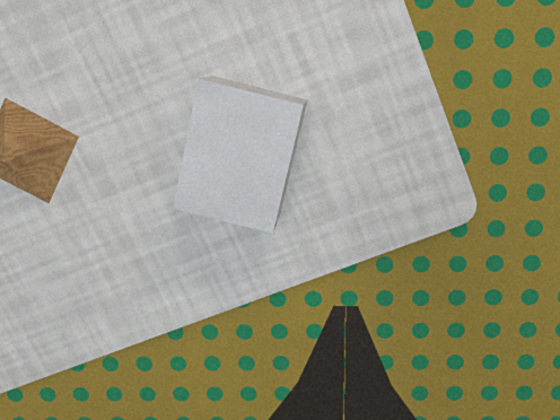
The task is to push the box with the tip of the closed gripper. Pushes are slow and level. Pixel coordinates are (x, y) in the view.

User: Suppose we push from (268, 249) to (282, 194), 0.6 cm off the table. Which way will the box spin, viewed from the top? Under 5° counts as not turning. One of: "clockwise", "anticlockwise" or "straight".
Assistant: anticlockwise
